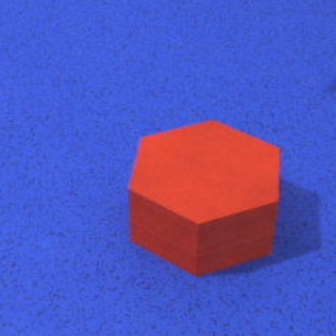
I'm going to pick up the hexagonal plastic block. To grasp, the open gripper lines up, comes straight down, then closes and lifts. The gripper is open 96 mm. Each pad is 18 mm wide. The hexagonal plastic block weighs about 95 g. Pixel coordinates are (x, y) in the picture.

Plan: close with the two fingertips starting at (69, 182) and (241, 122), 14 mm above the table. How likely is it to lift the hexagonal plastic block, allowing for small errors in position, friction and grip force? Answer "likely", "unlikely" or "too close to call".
too close to call
